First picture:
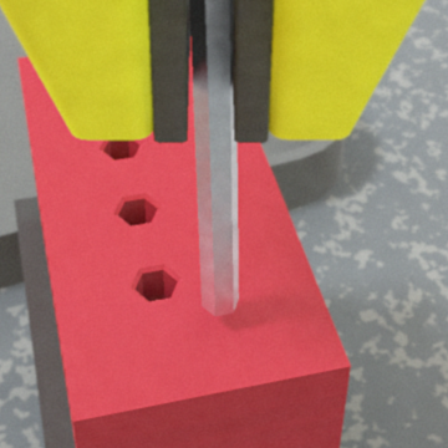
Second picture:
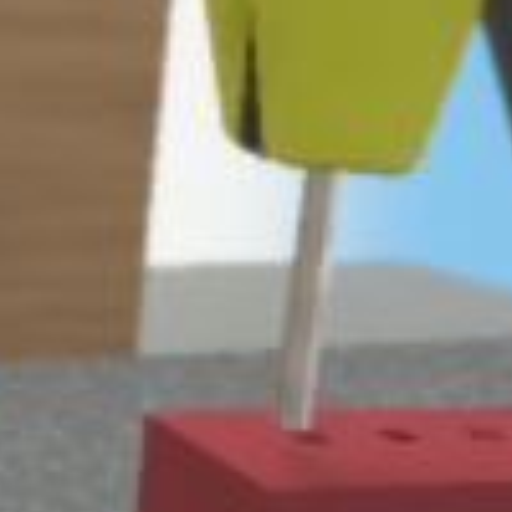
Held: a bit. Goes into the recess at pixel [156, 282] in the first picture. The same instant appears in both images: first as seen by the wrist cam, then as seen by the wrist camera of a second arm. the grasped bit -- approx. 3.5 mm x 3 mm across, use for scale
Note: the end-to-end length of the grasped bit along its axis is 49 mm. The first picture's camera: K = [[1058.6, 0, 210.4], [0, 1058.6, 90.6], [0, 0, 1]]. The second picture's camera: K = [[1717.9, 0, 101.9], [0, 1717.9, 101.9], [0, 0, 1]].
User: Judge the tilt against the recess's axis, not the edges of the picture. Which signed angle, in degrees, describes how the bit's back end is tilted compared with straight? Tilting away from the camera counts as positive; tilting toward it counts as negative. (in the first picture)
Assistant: +2°
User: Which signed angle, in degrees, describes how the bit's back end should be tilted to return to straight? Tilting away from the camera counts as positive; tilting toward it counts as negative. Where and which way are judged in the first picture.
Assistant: -2°
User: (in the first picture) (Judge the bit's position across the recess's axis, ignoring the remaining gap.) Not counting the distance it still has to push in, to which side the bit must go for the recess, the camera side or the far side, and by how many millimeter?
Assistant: To the far side, 4.6 mm.
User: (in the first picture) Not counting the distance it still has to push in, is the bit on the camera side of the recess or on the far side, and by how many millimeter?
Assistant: On the camera side, 4.6 mm.
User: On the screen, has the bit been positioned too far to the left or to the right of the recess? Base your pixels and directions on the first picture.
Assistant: It has been positioned too far to the right.
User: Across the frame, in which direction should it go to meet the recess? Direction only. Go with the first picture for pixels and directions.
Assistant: left
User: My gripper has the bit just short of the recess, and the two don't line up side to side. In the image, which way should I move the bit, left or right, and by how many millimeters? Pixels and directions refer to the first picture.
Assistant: Left, 5.9 mm
